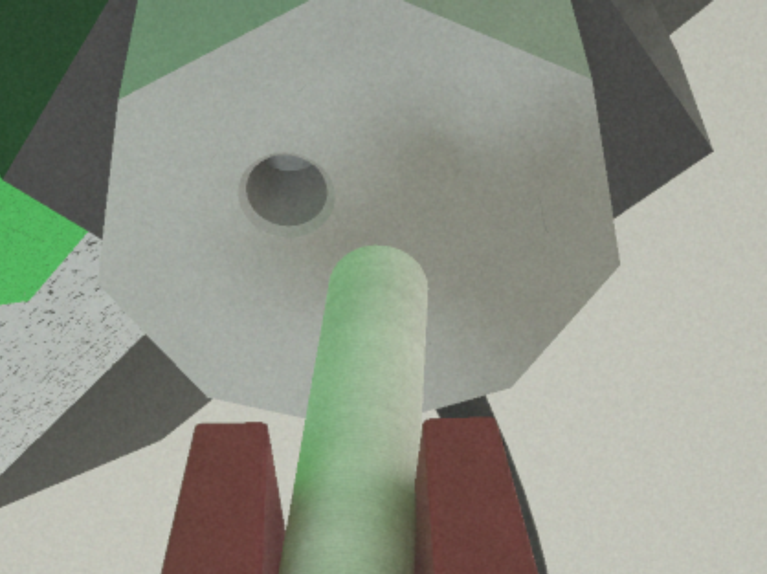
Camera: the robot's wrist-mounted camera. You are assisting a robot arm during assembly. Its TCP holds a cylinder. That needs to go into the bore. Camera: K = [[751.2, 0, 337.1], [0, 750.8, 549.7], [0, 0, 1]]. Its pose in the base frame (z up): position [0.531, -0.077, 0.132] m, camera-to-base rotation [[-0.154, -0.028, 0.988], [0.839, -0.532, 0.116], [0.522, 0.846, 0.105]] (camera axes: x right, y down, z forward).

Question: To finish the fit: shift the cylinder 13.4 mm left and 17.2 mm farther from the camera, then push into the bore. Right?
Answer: No. Swing the cylinder's back end 6 deg right and 8 deg farther from the camera, pivoting on its tip. Then make that move, and slide it straight in.

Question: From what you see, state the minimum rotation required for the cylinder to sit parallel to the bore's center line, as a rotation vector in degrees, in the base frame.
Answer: [-7, 8, 1]

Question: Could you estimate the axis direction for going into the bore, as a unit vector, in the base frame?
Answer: [0.47, 0.52, -0.71]

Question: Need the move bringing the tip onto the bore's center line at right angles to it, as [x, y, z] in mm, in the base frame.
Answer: [16.8, -13.8, 1.2]
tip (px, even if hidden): [378, 282]
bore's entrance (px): [286, 197]
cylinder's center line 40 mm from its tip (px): [351, 532]
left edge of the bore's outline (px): [245, 197]
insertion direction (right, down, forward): [-0.01, -0.89, 0.45]
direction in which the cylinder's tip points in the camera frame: [0.10, -0.81, 0.58]
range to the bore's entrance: 14.2 cm
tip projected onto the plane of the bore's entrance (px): [370, 97]
